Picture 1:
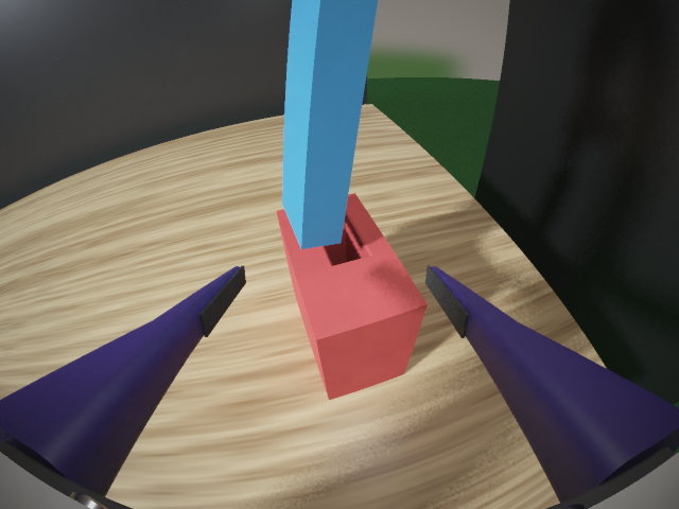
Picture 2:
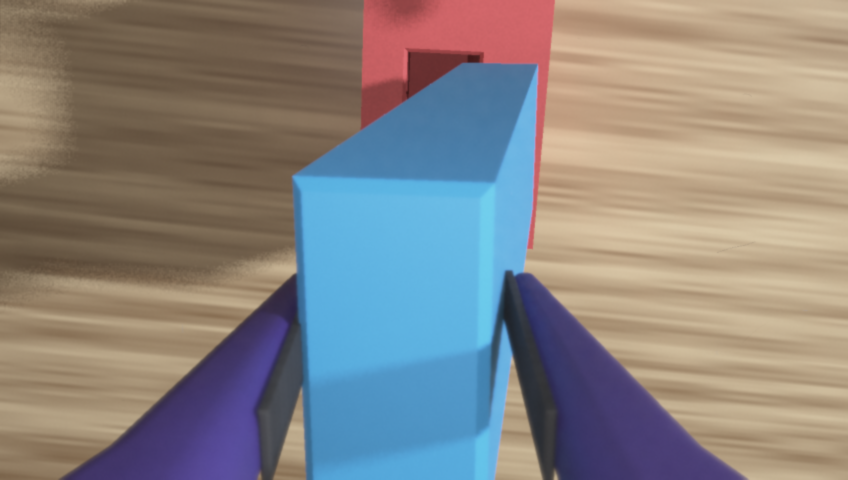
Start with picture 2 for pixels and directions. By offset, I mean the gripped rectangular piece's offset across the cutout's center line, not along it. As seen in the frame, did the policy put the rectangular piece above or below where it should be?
Below

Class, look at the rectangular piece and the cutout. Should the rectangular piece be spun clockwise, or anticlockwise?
clockwise

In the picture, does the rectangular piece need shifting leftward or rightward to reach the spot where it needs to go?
It needs shifting leftward.

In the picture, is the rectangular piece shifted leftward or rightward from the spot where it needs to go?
It's shifted rightward.

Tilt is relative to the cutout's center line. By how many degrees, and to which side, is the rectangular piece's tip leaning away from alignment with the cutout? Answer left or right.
9 degrees, right
